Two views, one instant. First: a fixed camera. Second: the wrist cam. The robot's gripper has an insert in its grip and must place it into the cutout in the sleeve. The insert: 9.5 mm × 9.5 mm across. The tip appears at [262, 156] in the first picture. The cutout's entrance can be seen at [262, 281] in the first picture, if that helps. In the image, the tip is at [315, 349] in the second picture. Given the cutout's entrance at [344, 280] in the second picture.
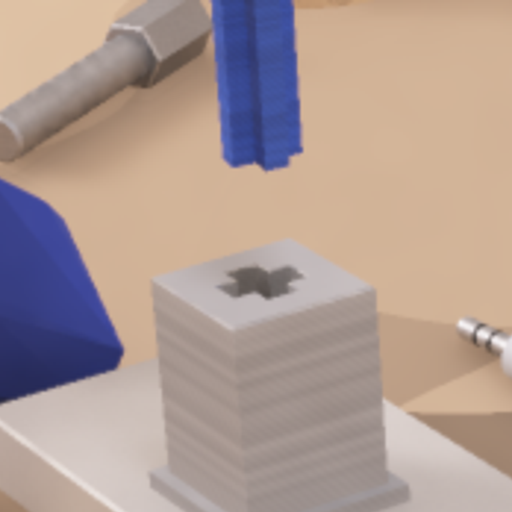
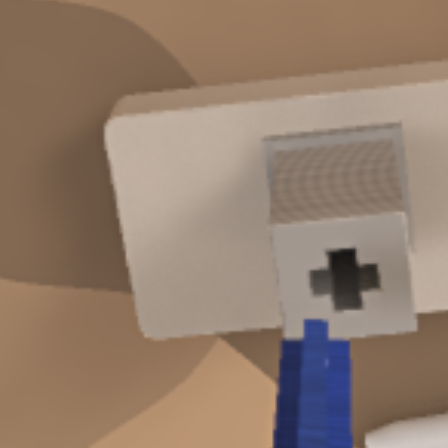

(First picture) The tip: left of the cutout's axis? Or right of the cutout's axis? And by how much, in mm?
1.3 mm right
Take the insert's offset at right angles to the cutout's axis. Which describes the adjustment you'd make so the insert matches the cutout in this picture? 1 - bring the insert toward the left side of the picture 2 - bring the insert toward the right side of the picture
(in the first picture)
1
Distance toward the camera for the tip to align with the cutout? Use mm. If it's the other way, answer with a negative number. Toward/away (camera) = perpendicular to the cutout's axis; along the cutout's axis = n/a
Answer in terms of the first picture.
-4.3
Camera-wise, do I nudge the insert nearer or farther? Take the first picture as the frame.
farther
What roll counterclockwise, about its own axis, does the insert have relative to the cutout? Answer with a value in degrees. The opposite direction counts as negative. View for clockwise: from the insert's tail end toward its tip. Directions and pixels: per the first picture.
-7
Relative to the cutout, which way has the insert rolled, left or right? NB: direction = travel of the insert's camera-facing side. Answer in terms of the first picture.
Left
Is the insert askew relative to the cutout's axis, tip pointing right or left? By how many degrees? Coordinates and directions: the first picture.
1° left
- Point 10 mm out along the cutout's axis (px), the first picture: [256, 208]
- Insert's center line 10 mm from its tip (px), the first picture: [257, 80]
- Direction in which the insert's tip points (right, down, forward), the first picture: [0.03, 0.86, 0.51]
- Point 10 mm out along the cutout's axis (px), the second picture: [346, 317]
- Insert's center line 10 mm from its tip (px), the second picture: [314, 396]
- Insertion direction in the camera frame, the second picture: [0.02, -0.27, 0.96]
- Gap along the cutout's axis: 18.6 mm
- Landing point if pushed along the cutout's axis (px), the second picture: [315, 278]
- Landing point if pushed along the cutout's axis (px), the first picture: [273, 293]
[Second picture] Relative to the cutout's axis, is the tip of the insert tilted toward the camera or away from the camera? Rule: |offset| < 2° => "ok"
ok
